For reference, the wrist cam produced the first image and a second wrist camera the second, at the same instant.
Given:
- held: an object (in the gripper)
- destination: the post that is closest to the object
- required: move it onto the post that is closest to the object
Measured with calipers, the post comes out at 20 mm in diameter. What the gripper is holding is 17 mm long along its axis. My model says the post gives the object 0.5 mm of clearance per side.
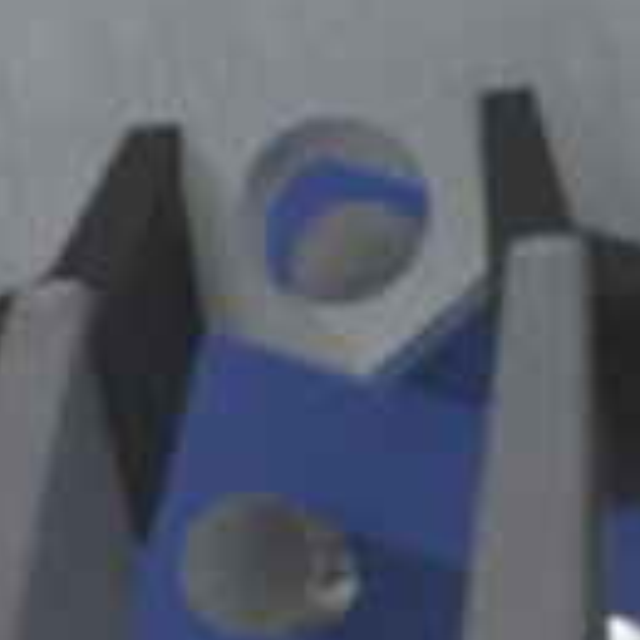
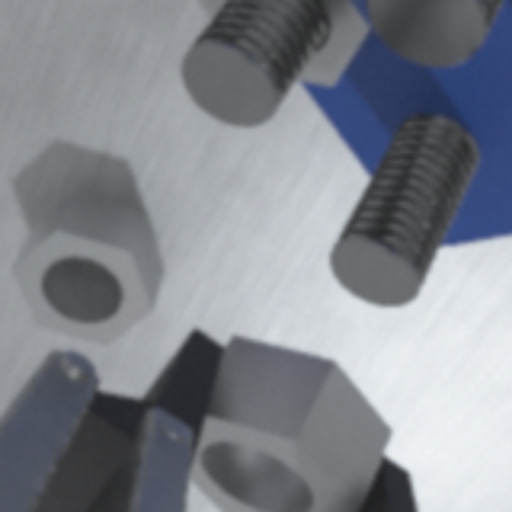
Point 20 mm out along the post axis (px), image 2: [334, 352]
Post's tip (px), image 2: [372, 276]
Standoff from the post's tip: 36.4 mm
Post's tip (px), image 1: [359, 266]
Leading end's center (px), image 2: [295, 403]
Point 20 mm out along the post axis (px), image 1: [340, 234]
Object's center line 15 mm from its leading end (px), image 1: [336, 213]
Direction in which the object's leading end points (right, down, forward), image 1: [0.07, 0.36, 0.93]
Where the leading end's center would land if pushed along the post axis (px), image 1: [385, 296]
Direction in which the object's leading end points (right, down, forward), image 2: [0.37, -0.70, 0.61]
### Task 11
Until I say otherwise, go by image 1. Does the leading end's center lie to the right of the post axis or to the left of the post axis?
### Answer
Right
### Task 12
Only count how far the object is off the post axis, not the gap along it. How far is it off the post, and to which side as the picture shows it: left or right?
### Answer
3.7 mm to the right
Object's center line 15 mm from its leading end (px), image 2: [261, 471]
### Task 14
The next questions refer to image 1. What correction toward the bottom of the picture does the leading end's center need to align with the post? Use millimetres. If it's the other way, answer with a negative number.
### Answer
-4.3
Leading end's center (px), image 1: [352, 238]
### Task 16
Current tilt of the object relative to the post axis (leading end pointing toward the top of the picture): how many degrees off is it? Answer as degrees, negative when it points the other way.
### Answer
2
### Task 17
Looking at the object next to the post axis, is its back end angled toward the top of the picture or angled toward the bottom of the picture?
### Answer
Down
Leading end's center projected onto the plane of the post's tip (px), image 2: [370, 257]
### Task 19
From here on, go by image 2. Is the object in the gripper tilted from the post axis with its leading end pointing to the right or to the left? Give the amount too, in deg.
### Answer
Left, 1°
